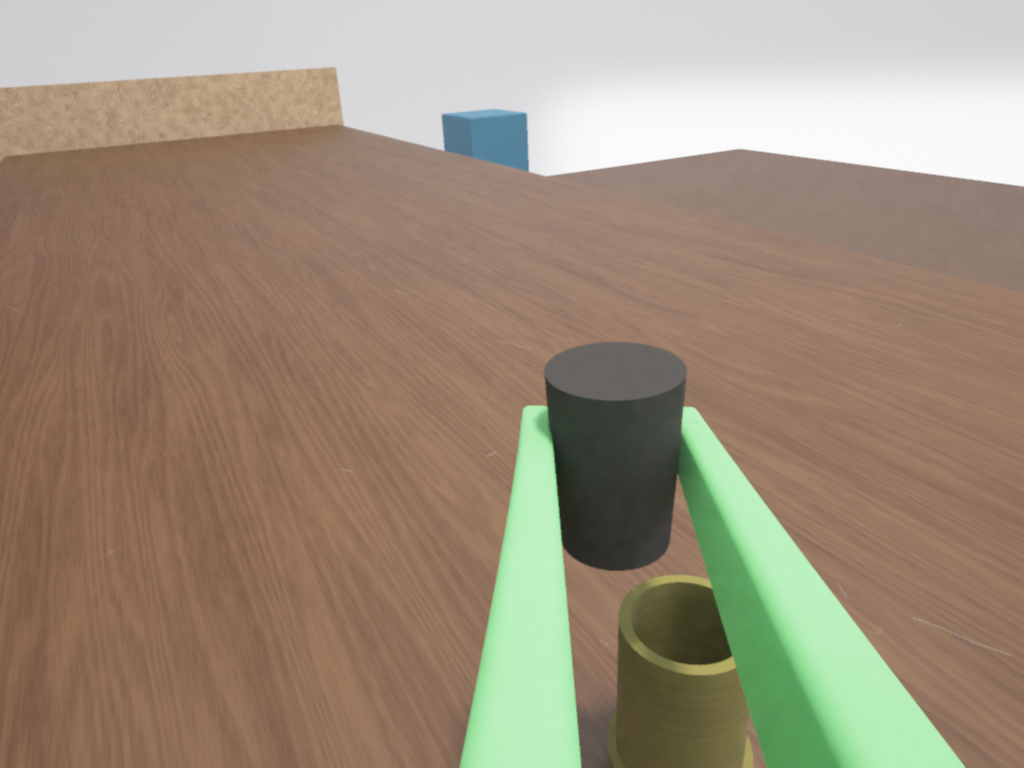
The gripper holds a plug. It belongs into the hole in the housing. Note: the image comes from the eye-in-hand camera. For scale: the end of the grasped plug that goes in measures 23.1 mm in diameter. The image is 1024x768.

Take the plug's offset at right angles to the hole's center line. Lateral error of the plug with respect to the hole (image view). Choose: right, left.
Left
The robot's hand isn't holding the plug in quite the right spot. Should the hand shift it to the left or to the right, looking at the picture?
It should shift it to the right.
